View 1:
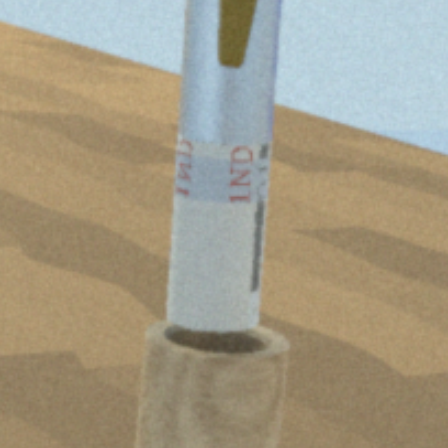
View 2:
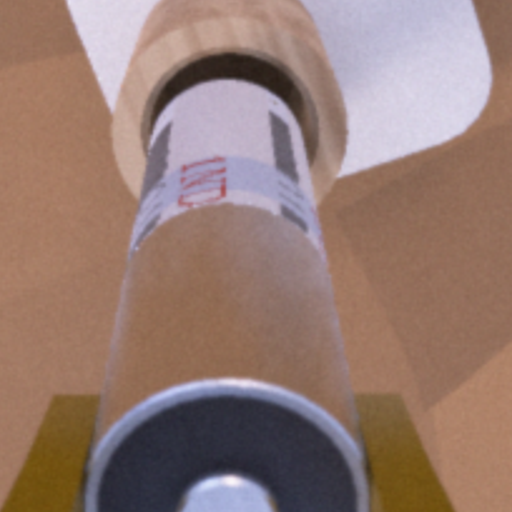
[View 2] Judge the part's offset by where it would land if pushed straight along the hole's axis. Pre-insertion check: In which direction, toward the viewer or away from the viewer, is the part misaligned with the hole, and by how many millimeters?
Away from the viewer, 1 mm
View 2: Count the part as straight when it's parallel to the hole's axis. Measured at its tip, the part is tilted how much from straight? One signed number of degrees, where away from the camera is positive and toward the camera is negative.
-2°
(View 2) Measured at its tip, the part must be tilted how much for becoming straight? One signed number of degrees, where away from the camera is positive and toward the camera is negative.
+2°
